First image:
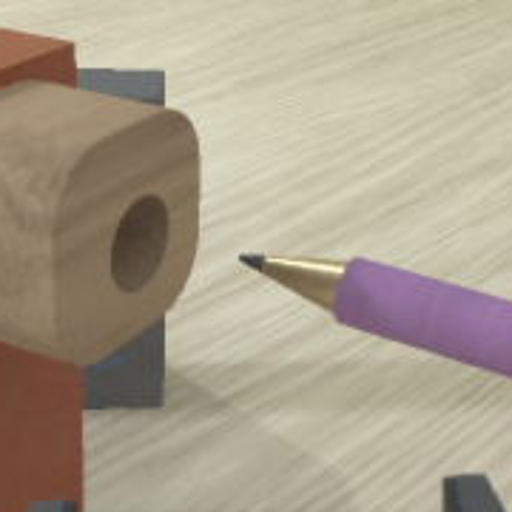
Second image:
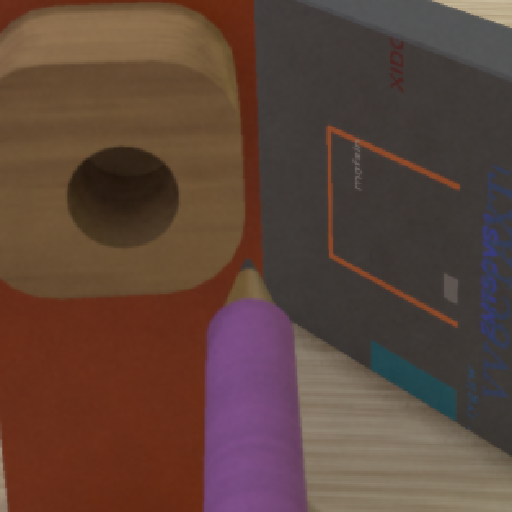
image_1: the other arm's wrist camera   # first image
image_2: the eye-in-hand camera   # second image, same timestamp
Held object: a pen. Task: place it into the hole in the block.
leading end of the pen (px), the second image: [248, 262]
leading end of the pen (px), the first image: [240, 257]
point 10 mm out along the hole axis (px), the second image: [120, 230]
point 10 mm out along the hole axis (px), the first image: [200, 259]
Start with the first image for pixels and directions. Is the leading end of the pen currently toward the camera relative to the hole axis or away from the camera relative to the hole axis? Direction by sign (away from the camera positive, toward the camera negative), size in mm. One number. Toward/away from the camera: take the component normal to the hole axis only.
+16.7
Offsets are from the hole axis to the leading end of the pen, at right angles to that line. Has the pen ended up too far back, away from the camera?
Yes
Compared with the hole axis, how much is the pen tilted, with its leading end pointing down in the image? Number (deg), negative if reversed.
-2.0
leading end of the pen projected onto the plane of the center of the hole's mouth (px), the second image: [246, 238]
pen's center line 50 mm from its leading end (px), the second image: [255, 496]
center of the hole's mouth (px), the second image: [123, 197]
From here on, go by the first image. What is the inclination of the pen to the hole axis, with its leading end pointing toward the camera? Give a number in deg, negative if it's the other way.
-0.5
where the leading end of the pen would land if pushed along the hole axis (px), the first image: [199, 246]
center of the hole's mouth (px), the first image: [140, 243]
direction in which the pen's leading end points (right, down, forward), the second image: [-0.10, -0.39, 0.92]
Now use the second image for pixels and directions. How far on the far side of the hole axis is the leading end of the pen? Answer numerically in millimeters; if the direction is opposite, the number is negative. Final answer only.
+5.9
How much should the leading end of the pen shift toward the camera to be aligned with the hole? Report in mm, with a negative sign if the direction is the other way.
+5.9
